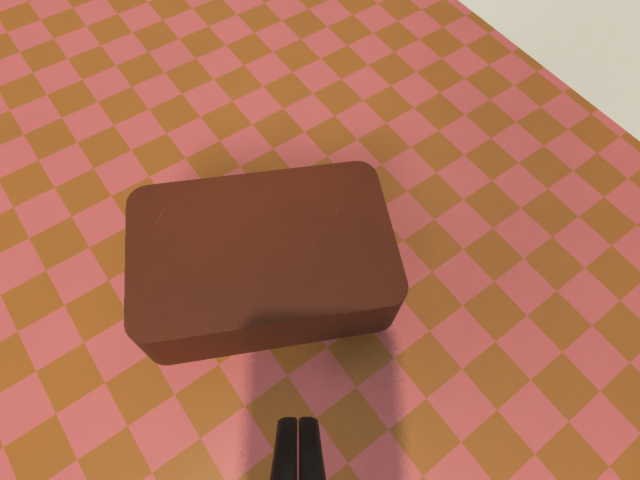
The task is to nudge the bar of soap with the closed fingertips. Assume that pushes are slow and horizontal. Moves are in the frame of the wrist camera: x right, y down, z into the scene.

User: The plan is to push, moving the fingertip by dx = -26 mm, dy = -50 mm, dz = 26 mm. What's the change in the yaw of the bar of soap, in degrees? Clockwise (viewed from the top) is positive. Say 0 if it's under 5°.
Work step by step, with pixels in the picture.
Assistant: The push goes from (297, 423) to (214, 227).
In the picture, it goes mostly up.
The center of mass is at (264, 259). Projected to the push's height, it's at (263, 249).
The push's line passes left of the center of mass.
Pushing up, left of the center of mass, turns it clockwise.
Answer: 34

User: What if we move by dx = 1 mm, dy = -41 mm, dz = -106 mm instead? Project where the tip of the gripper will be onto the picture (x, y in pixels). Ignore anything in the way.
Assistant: (175, 401)

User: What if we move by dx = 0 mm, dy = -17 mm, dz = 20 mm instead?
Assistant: (301, 337)
